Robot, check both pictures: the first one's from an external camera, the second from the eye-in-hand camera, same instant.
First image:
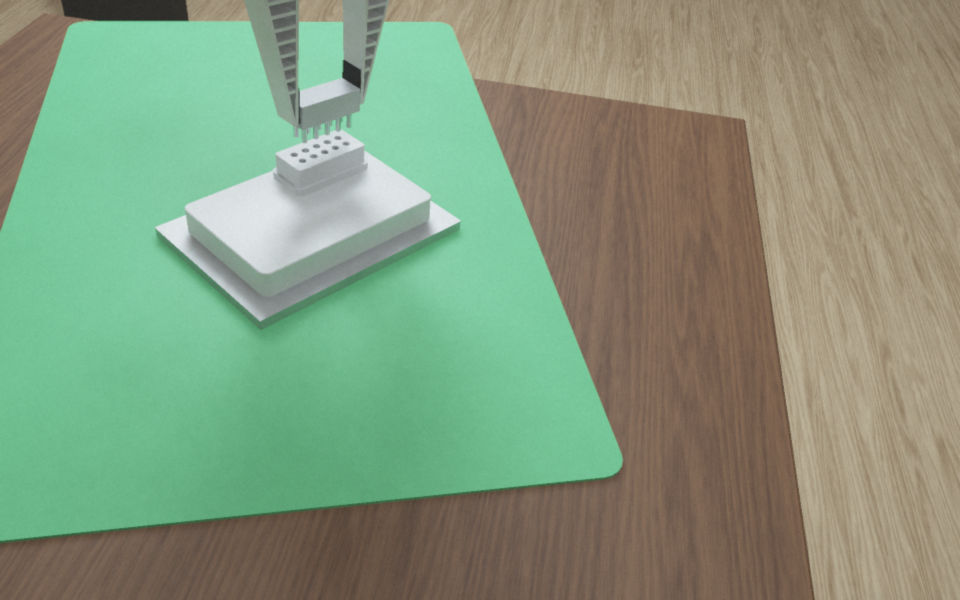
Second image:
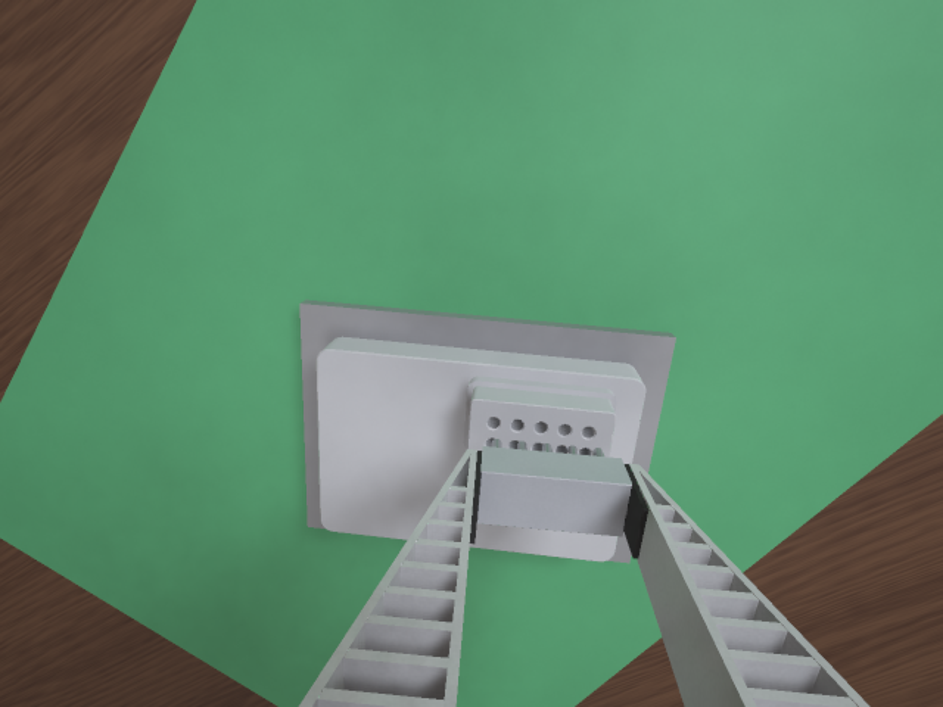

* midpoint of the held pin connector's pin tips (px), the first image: (322, 131)
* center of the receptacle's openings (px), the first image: (320, 149)
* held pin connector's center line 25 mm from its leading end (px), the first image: (322, 92)
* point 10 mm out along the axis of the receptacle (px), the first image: (320, 134)
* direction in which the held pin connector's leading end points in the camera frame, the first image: [-0.11, 0.77, 0.63]
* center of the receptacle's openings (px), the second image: (539, 438)
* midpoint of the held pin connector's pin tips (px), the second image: (545, 458)
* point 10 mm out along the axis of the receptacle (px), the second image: (540, 453)
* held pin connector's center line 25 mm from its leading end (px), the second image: (552, 505)
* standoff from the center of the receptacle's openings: 11.6 mm
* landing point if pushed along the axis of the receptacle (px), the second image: (543, 441)
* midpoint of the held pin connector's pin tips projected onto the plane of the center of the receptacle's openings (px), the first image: (323, 148)
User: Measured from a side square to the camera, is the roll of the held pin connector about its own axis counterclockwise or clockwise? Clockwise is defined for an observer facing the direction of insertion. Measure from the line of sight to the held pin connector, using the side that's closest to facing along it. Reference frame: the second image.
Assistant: clockwise
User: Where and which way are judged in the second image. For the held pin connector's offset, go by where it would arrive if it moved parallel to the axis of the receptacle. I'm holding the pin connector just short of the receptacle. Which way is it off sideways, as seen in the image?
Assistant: Right.
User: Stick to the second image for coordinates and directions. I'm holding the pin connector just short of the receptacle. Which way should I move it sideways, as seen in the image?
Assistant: Left.
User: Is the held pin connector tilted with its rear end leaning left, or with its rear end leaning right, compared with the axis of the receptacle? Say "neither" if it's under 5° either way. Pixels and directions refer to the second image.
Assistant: neither
